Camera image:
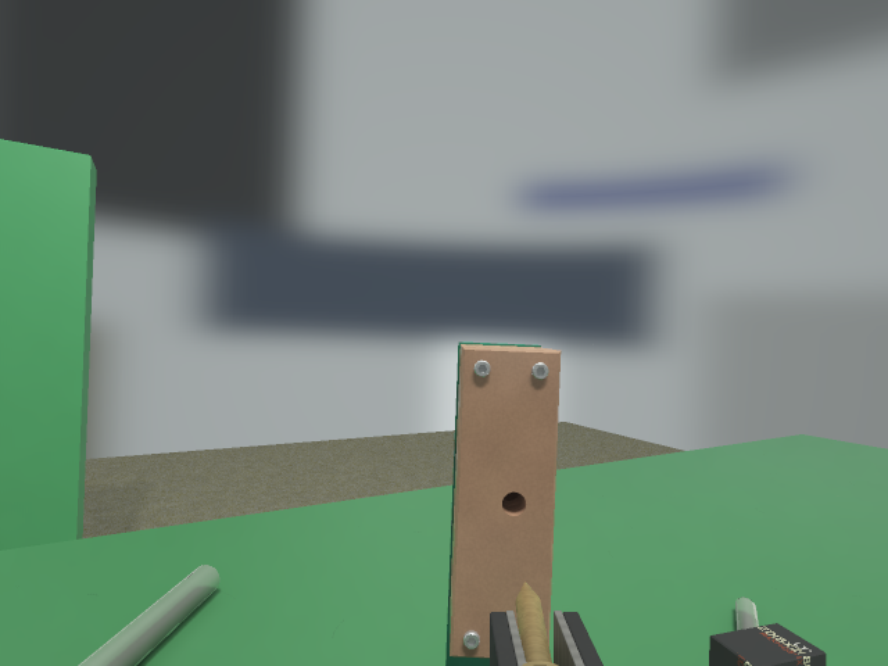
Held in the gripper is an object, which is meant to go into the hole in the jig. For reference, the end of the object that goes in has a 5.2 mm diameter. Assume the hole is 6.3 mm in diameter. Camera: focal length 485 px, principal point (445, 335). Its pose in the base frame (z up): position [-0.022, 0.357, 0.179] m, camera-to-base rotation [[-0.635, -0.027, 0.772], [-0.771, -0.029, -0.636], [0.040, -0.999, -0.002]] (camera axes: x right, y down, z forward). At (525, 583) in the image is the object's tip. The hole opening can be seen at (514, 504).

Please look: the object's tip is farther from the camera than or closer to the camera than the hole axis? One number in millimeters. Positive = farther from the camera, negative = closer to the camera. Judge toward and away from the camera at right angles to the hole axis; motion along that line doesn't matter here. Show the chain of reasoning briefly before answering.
Tip at (525, 583), hole at (514, 504)
Gap along the axis ≈ 18.2 mm
Pushed straight in, it lands at (515, 548)
Its miss has a component of 42.6 px farther from the camera
Scale that way ≈ 3.82 px/mm
Offset = 42.6 / 3.82 = 11.2 mm
Answer: 11.2
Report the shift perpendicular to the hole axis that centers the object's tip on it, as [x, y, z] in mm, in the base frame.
[0.5, 0.6, 11.5]
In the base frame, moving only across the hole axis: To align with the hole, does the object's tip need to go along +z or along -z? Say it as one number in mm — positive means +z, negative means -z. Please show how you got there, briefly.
Move right ≈ 3.2 mm, along [-0.61, -0.72, 0.34]
Move farther from the camera ≈ -11.1 mm, along [-0.22, -0.26, -0.94]
z: 3.2 × 0.34 + -11.1 × -0.94 = 11.5 mm
Answer: 11.5
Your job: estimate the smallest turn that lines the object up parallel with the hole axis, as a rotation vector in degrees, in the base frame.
[0, 0, 4]
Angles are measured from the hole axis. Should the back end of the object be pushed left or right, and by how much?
Right, 4°
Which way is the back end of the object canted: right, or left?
It's canted left.
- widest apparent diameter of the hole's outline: 24 px
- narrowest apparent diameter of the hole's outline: 24 px
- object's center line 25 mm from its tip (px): (536, 658)
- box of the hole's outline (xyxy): [502, 492, 526, 516]
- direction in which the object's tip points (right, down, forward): [0.09, -0.01, 1.00]
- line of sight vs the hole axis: 20 degrees
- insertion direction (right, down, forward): [0.02, 0.00, 1.00]
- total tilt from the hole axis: 4 degrees
